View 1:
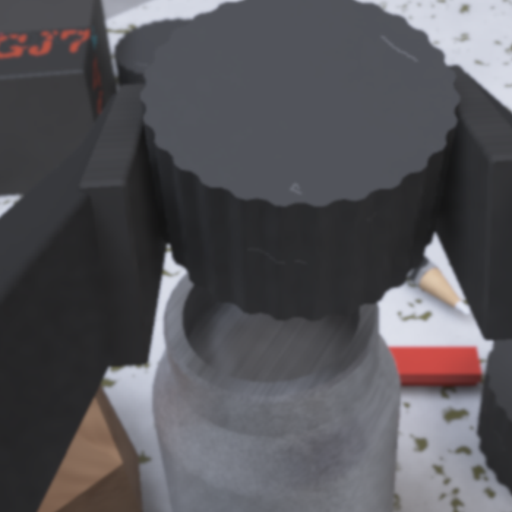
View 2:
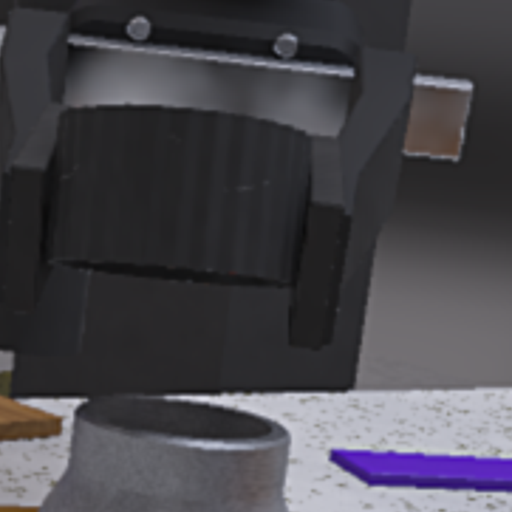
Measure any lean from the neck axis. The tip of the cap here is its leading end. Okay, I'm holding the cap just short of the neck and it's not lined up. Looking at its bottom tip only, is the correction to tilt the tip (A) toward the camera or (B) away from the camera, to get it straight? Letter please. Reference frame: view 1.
A
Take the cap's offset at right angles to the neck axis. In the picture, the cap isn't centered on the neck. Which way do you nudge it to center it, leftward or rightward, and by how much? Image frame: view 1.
Leftward, 5.4 mm
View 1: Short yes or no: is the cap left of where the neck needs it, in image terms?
No
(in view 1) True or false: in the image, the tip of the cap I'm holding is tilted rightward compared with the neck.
False
